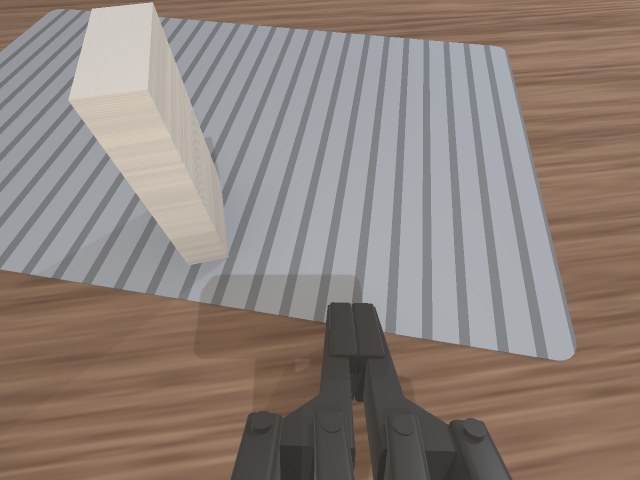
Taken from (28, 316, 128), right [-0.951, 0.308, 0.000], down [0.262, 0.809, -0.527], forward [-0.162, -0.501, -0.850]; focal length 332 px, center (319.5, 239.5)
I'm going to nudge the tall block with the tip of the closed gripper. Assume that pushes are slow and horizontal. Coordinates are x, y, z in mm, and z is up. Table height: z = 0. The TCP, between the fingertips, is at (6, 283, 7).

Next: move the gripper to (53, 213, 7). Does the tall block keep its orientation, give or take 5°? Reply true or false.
false

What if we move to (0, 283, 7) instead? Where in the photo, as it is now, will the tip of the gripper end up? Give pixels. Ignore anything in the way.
(364, 319)
